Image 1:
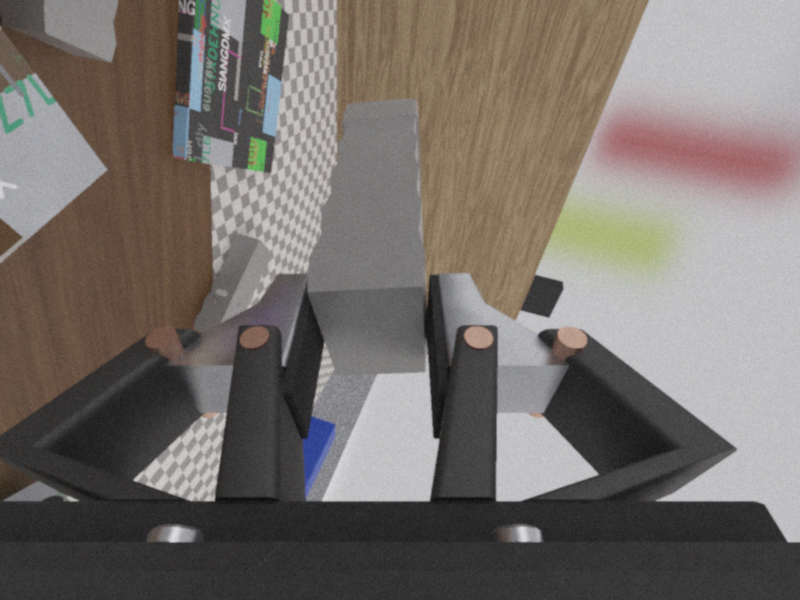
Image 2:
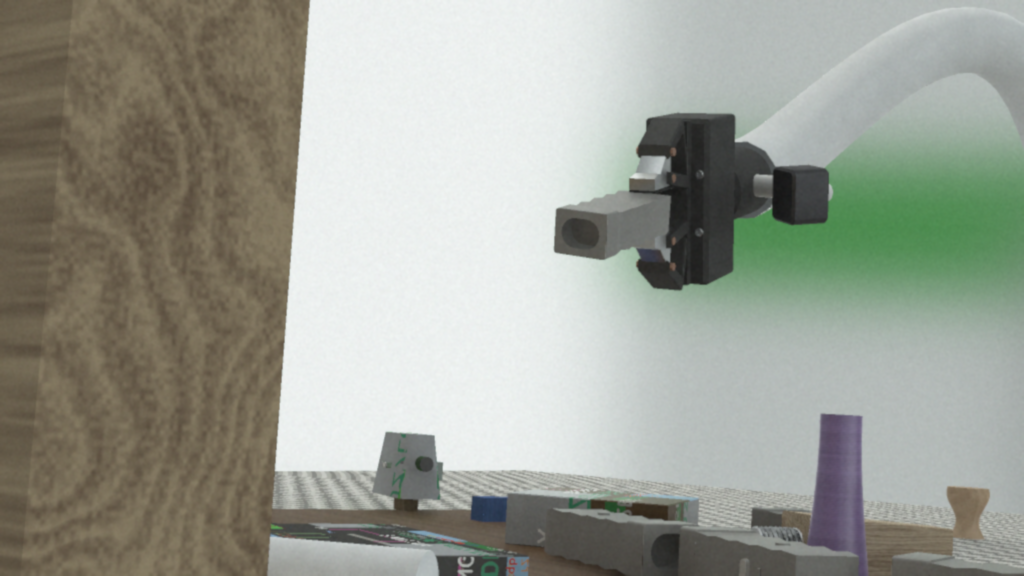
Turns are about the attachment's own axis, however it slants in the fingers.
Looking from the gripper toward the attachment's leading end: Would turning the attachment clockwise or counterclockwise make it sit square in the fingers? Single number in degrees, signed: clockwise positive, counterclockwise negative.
4
